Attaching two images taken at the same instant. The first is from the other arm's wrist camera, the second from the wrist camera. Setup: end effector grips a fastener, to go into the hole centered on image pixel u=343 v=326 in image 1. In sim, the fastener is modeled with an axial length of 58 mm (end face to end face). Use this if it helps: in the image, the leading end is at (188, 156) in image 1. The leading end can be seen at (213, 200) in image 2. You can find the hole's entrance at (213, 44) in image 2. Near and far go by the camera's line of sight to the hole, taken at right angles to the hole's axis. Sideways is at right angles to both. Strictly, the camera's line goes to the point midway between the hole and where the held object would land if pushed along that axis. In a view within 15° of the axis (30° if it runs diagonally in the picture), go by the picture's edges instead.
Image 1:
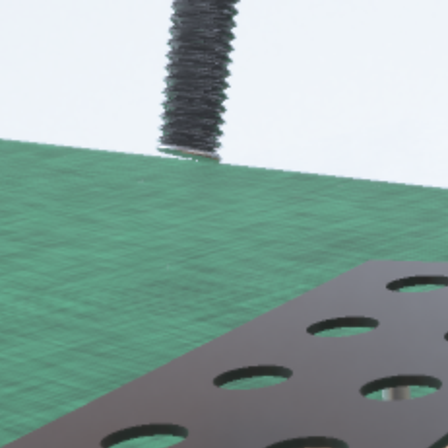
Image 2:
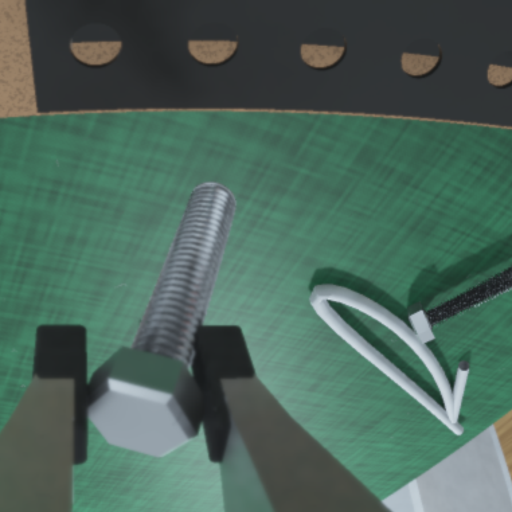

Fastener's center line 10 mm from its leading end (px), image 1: (196, 85)
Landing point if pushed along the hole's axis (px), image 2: (197, 135)
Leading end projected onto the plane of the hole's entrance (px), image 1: (213, 315)
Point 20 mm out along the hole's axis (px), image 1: (326, 186)
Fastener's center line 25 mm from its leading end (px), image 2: (188, 277)
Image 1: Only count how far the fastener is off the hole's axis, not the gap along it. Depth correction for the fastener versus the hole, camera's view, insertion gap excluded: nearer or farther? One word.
nearer
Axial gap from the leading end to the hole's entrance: 24 mm
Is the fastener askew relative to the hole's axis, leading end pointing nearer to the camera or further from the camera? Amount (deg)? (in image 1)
14° nearer
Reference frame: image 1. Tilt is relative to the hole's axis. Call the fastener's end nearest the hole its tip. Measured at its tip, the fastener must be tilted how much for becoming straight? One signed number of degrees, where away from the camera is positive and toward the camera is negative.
+14°
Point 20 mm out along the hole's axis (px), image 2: (232, 92)
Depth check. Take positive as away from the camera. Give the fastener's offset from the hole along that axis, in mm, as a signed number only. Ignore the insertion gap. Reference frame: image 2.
+22
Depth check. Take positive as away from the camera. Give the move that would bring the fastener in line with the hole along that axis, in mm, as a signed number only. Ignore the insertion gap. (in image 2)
-22
